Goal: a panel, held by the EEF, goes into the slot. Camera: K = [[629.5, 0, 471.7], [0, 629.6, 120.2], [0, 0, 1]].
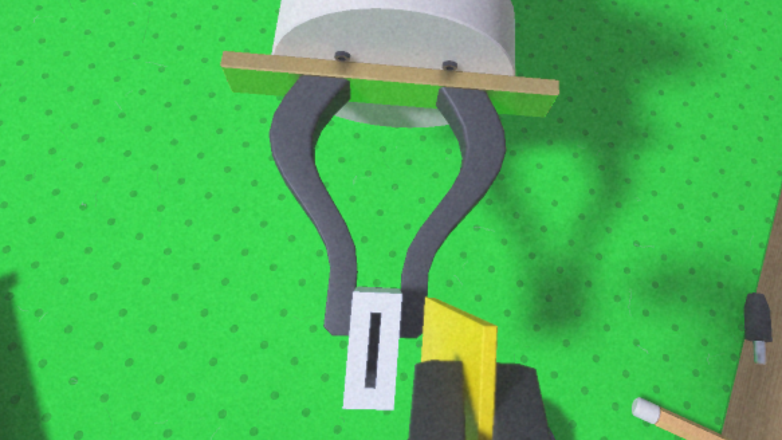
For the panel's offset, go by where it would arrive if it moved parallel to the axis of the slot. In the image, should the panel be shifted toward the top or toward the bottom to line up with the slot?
Toward the bottom
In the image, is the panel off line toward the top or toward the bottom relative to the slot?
Toward the top
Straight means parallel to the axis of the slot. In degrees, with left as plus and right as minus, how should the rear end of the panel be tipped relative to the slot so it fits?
+5°
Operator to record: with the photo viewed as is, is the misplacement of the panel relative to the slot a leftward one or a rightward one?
Rightward
